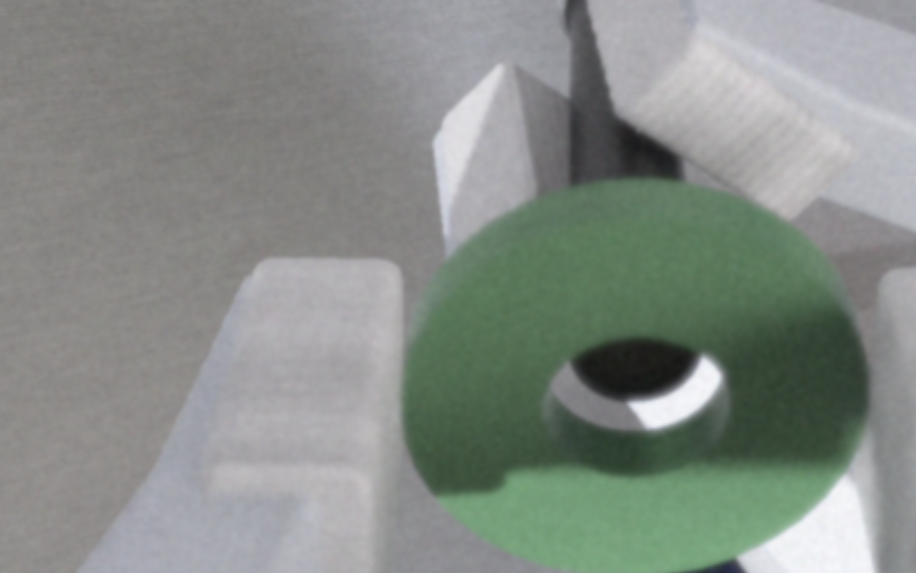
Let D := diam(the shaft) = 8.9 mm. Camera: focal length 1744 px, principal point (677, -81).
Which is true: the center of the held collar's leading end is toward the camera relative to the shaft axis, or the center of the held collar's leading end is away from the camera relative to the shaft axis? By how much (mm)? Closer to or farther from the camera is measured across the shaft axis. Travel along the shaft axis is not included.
Away, 0.4 mm
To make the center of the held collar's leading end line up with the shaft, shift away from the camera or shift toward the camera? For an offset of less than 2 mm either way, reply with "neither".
neither
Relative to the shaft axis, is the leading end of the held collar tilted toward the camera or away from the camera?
Toward
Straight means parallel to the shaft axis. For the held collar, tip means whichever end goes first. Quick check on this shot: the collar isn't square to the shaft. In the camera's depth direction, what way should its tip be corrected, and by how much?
Away from the camera, 2°
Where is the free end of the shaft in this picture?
(636, 349)
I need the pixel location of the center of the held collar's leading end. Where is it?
(635, 362)
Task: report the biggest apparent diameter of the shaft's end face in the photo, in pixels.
134 px
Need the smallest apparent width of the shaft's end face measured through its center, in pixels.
107 px
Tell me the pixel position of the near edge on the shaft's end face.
(633, 294)
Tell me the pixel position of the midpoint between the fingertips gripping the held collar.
(636, 375)
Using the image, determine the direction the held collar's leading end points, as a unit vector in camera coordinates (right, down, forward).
[-0.05, -0.46, 0.89]
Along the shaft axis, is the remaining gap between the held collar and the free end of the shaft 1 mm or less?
Yes
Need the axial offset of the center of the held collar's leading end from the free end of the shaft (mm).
0.8 mm
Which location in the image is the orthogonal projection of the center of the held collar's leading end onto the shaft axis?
(636, 357)
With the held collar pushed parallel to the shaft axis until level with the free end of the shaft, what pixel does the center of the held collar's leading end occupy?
(634, 355)
